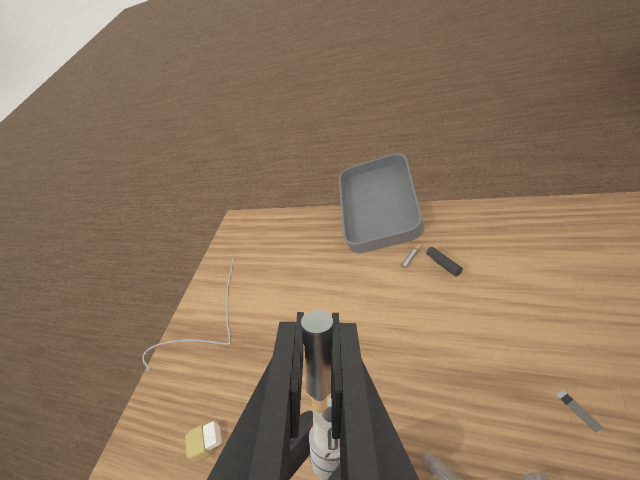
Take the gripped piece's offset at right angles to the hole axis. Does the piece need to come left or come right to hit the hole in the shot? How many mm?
Right, 3.2 mm
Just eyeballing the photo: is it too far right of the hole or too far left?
It's too far left.
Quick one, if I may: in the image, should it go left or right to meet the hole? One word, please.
right
